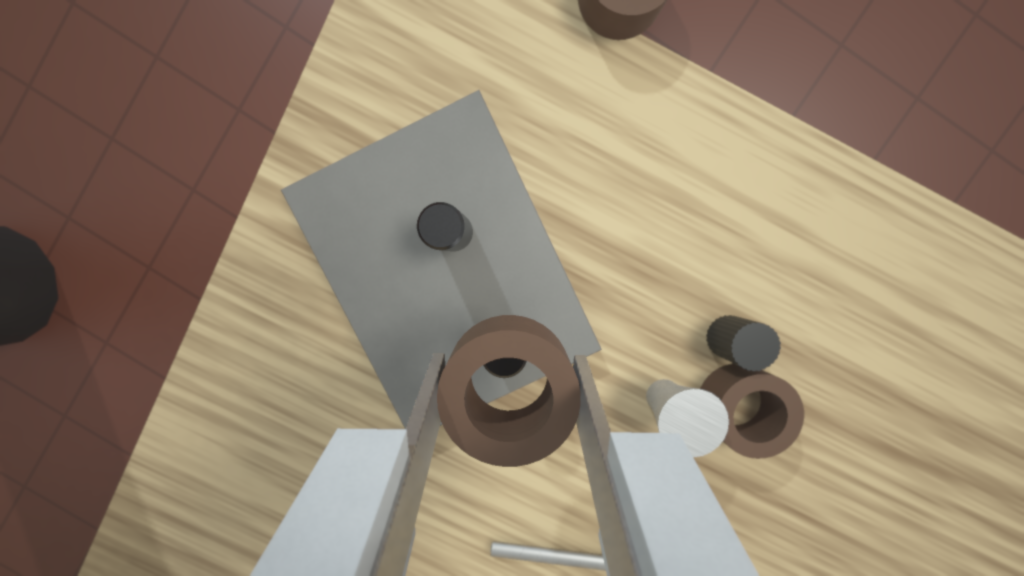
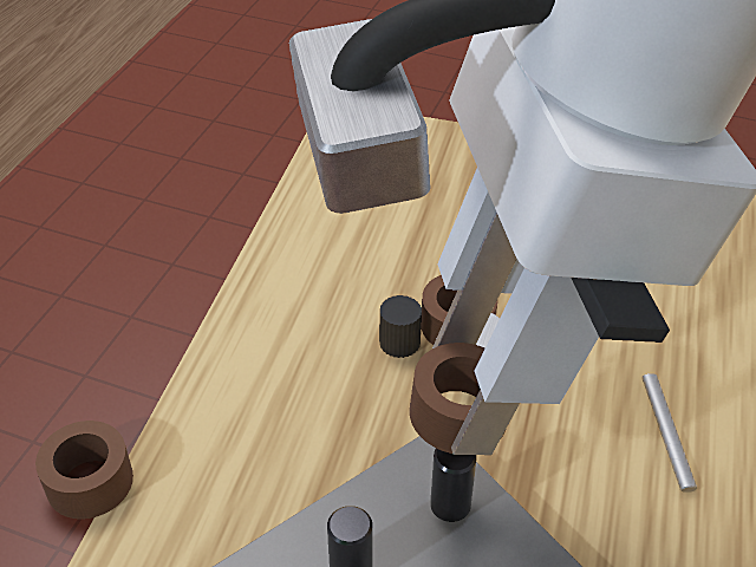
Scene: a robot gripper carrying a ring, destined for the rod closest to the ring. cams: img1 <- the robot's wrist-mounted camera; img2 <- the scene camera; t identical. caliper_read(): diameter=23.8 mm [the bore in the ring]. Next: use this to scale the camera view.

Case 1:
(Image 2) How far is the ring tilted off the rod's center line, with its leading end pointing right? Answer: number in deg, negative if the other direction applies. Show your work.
Leading end at (458, 414)
20 mm back along its center line: (464, 381)
If it were straight, that would be at (461, 381)
The difference has a component of 3.3 px right
At about 2.69 px/mm, that's 3.3 / 2.69 = 1.2 mm
Its tail end leans asin(1.2 / 20) = 3° that way, so its leading end points left
=> -3
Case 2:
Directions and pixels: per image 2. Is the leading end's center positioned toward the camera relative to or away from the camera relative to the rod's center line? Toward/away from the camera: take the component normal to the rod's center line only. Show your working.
Image 2: leading end at (458, 414), rod at (455, 454)
Image 1: leading end at (509, 374), rod at (504, 356)
Let g be the gap along the axis, d the offset away from image 2's camera, and s the offset to the right in image 2
s ≈ -0.3 mm
In image 2 it looks 15.3 mm out along the axis: 0.59 g + 0.81 d = 15.3
In image 1 it looks 2.0 mm across the axis (right is positive): 0.96 d - 0.27 s = 2.0
Solving: g = 23.2 mm, d = 2.0 mm
=> Away
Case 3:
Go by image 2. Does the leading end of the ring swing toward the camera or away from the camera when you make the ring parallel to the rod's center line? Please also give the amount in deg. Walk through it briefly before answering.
If it were straight, the ring would be seen about 38° from end-on
It's seen about 40° from end-on
Its tail end leans 40 - 38 = 2° away from the camera, so its leading end points toward the camera
=> Away, 2°
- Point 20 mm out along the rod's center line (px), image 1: (503, 370)
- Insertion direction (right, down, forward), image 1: [0.00, -0.09, 1.00]
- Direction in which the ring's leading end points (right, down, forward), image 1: [0.00, -0.15, 0.99]
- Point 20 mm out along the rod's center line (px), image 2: (458, 424)
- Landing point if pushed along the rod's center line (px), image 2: (454, 450)
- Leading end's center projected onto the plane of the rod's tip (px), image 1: (509, 357)
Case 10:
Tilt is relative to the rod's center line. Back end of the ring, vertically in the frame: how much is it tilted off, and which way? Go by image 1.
4°, down
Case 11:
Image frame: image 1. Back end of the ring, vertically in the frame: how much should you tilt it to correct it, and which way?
4°, up
